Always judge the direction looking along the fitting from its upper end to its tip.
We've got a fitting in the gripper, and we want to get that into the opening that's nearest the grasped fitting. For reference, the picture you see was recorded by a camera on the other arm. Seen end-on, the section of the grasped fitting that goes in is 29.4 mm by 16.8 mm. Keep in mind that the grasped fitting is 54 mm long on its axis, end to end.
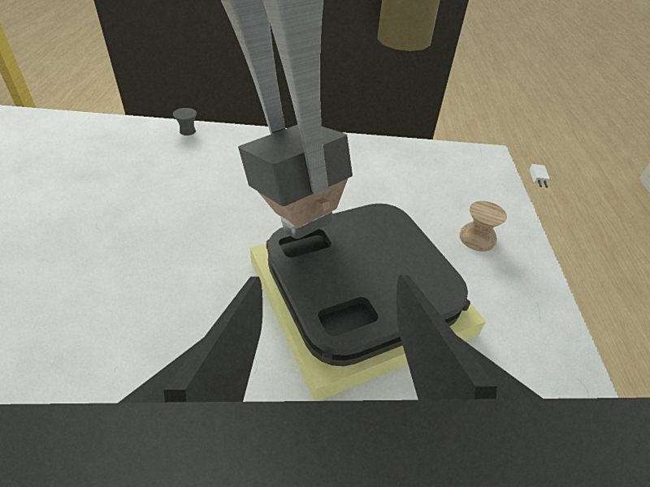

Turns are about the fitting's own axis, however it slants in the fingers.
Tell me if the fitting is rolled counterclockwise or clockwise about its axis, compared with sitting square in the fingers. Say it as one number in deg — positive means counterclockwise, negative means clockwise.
8.9
